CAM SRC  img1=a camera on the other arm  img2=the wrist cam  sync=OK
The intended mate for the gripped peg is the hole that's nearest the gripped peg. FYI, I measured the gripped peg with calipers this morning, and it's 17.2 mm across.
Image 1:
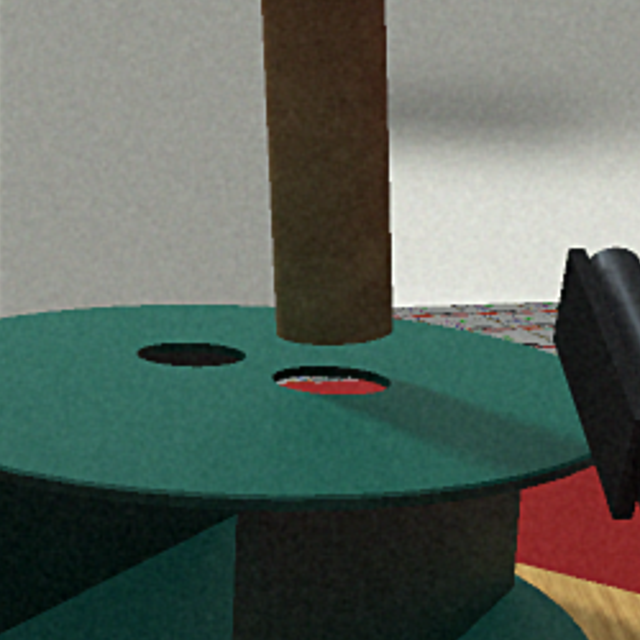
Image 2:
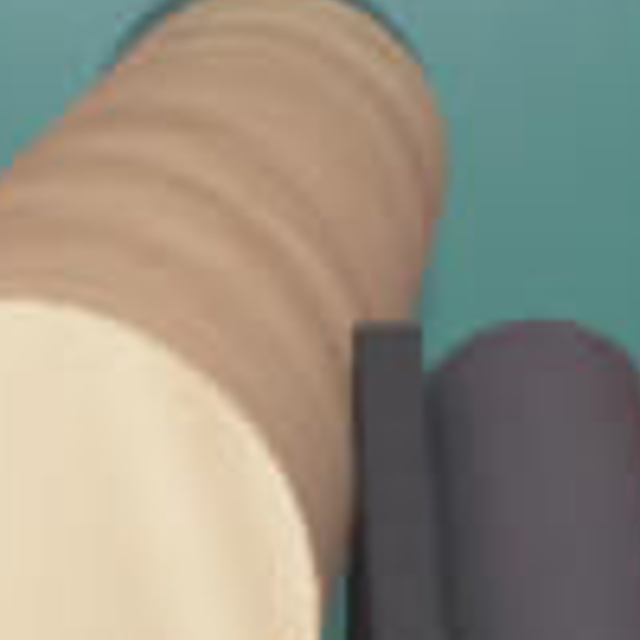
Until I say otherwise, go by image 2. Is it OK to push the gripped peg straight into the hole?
No. Swing the gripped peg's tail end 5° to the right, pivoting on its tip. Then guide it straight in.
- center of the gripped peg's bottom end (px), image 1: (334,330)
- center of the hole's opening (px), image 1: (331,379)
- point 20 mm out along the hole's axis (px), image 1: (337,246)
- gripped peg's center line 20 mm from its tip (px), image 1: (329,195)
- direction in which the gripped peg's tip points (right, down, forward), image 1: [0.05, 0.98, 0.20]
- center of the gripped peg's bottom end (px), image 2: (269,164)
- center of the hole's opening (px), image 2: (262,143)
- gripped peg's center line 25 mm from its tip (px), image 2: (225,237)
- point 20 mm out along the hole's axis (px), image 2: (270,204)
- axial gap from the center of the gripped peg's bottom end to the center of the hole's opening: 7 mm
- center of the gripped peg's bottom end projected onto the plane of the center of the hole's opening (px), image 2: (266,142)
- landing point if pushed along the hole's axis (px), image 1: (332,379)
